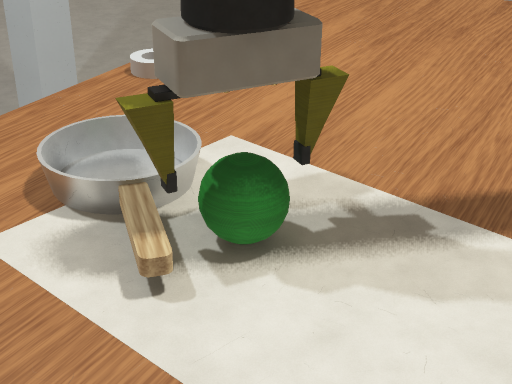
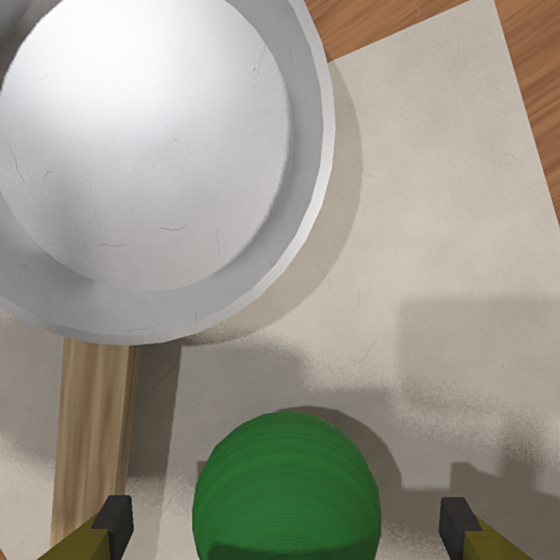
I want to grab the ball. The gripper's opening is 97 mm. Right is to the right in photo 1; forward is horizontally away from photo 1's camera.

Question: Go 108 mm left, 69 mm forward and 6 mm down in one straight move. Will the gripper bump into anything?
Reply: No.
